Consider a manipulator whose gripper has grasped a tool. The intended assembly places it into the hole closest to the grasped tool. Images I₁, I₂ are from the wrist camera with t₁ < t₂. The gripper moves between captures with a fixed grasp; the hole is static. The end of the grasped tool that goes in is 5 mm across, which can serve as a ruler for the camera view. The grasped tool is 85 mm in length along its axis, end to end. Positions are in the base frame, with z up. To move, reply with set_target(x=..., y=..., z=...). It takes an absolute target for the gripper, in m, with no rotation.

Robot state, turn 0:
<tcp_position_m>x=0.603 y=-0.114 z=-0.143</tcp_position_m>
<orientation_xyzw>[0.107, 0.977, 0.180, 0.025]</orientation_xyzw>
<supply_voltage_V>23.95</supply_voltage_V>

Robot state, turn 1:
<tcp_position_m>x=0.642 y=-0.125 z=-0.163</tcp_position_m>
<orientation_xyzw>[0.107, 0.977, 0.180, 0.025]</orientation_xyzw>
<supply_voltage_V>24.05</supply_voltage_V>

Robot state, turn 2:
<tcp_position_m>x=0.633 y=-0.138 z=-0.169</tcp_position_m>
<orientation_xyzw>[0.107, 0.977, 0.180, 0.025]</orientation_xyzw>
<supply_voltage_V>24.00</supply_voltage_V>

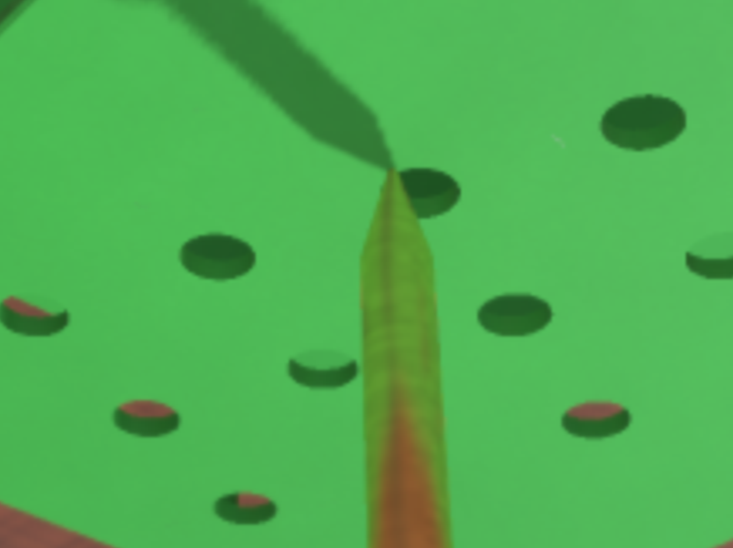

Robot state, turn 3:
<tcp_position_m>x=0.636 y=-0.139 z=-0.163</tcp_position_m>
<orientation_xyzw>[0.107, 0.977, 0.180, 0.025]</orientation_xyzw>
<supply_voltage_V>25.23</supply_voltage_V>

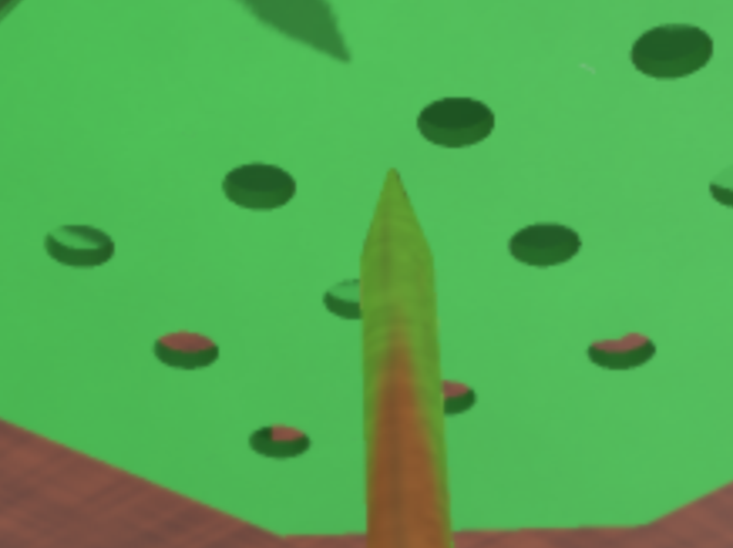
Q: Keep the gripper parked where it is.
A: set_target(x=0.636, y=-0.139, z=-0.163)
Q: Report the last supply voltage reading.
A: 25.23 V
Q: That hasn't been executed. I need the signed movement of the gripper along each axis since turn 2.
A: x=0.003 y=-0.001 z=0.006
